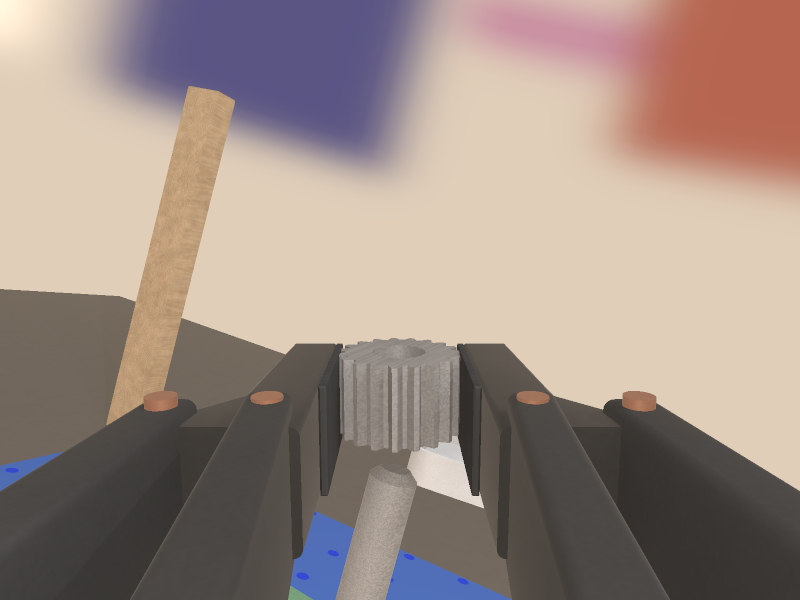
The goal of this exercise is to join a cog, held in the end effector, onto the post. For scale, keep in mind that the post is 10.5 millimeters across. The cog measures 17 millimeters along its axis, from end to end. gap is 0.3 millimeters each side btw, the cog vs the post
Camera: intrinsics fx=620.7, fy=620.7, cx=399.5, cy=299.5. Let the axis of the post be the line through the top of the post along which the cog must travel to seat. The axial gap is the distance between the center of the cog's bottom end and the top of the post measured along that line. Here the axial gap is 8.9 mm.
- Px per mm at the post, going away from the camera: 1.5
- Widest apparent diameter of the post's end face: 30 px
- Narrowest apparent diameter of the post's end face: 10 px
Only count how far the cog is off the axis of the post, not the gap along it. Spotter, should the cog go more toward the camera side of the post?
No
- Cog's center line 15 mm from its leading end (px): (399, 359)
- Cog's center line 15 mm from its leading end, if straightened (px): (417, 360)
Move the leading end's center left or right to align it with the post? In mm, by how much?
Right, 1.6 mm
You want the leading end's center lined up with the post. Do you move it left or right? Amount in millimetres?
Right, 1.6 mm
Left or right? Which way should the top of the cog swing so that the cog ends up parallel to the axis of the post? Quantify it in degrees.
Right, 14 degrees
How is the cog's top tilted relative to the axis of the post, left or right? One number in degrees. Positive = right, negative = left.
-14
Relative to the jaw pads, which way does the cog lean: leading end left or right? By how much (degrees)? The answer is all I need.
0 degrees
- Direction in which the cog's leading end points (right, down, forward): [0.00, 0.99, 0.16]
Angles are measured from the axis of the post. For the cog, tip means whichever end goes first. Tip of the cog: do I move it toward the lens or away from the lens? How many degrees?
Toward the lens, 7°
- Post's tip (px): (396, 468)
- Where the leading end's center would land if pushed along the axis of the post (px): (388, 467)
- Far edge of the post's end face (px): (397, 463)
